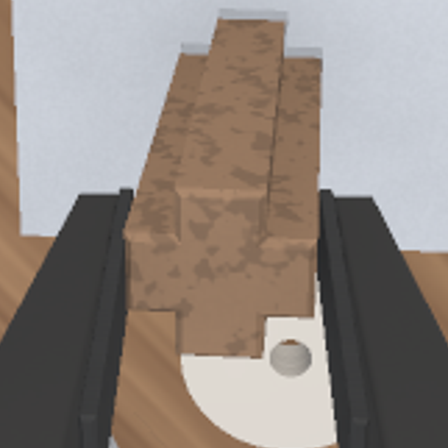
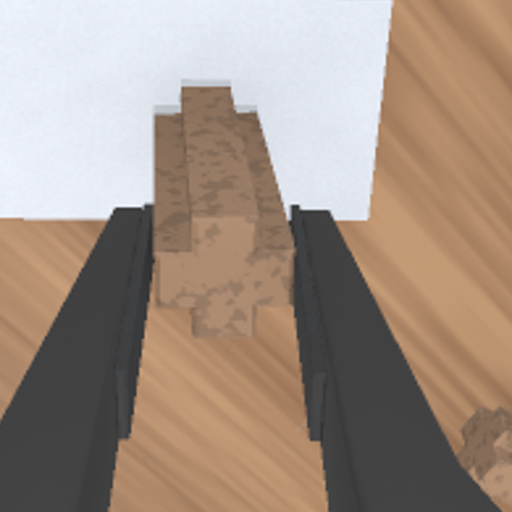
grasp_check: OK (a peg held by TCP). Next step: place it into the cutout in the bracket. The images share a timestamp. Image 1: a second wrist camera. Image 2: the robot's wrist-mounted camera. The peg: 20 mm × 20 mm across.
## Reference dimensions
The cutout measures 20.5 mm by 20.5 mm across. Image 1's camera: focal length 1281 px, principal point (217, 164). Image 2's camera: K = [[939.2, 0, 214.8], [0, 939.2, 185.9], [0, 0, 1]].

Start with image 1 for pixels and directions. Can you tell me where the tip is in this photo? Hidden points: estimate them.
(250, 84)

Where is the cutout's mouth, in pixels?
(250, 78)

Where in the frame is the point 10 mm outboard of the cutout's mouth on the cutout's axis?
(249, 101)

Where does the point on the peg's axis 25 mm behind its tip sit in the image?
(238, 156)

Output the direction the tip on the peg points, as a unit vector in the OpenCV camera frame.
[0.08, -0.42, 0.90]

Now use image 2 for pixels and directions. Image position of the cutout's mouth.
(205, 128)

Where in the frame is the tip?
(205, 134)

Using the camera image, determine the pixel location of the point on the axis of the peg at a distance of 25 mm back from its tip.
(212, 189)

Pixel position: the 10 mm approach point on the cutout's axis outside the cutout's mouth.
(206, 149)

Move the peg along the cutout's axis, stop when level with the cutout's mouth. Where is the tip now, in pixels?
(205, 128)

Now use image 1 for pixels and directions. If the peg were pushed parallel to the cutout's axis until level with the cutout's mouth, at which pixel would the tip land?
(250, 78)

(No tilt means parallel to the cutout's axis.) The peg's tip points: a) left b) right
b

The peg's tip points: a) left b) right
b

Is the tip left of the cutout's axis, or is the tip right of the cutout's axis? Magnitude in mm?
0.0 mm

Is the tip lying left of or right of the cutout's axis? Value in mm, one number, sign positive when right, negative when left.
0.0

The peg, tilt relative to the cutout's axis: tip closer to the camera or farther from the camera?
closer

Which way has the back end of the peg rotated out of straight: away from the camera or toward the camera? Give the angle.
Away from the camera, 2°

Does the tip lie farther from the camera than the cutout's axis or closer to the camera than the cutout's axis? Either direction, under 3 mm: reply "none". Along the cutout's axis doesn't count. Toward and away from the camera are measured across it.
none

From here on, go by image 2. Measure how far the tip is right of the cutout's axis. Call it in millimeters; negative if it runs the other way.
0.0
